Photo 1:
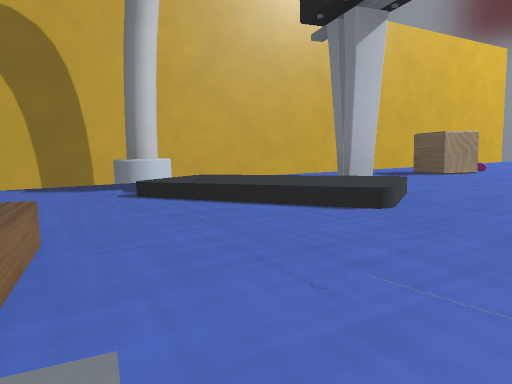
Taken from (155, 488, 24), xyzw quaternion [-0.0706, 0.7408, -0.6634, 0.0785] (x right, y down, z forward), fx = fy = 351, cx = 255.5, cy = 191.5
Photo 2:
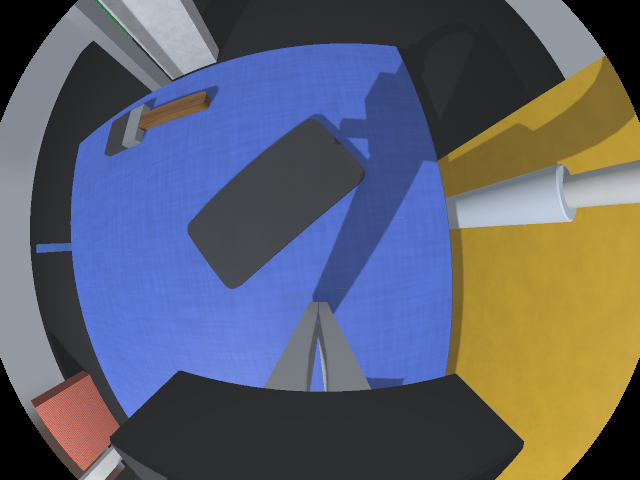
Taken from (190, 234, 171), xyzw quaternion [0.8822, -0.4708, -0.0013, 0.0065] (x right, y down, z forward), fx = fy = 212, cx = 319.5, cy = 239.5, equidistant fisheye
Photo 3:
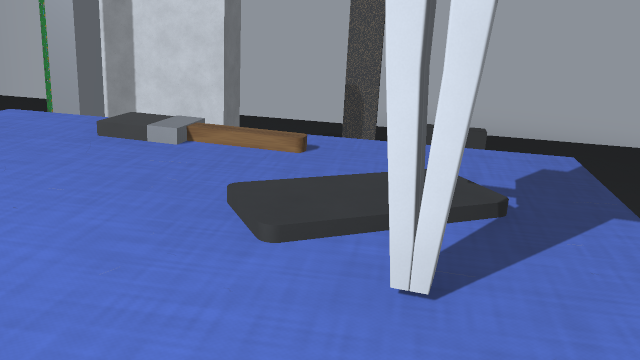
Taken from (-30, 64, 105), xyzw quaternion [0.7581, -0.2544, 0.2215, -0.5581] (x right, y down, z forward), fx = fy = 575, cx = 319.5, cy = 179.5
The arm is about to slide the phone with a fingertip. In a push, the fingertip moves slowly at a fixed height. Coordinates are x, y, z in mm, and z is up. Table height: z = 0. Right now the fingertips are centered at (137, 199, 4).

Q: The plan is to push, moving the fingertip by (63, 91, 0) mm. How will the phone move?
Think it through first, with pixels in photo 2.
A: The push goes from (318, 314) to (268, 189).
In photo 2, it goes mostly up.
The center of mass is at (270, 201).
The push's line passes through the center of mass.
Pushing up, through the center of mass, slides it with almost no turn.
Answer: It slides along with almost no turn.

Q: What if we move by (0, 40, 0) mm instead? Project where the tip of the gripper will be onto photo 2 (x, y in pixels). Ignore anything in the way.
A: (276, 288)

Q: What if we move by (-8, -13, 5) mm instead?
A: (326, 332)

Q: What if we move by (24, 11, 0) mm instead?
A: (324, 284)
